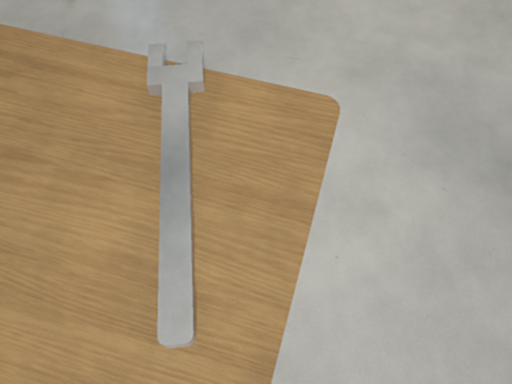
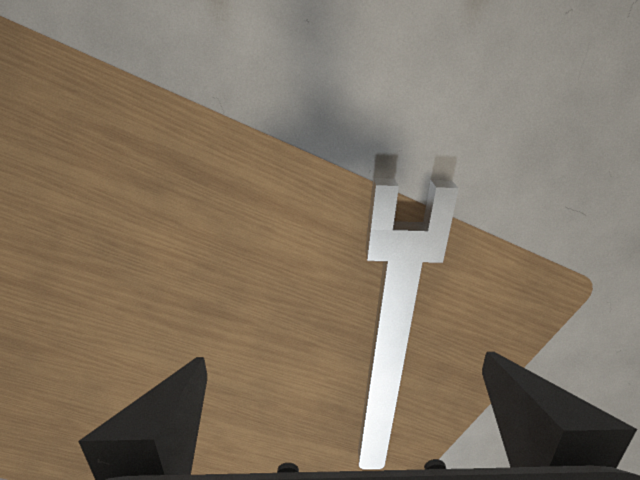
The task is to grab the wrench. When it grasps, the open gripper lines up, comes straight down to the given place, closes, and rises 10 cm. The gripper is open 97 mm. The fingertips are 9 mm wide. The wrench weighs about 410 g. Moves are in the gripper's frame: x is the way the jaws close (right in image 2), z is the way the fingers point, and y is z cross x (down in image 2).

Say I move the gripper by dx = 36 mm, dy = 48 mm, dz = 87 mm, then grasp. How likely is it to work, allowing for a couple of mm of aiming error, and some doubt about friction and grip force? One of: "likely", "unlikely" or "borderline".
likely

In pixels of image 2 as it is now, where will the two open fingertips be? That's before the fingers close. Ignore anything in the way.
(311, 316) and (475, 313)
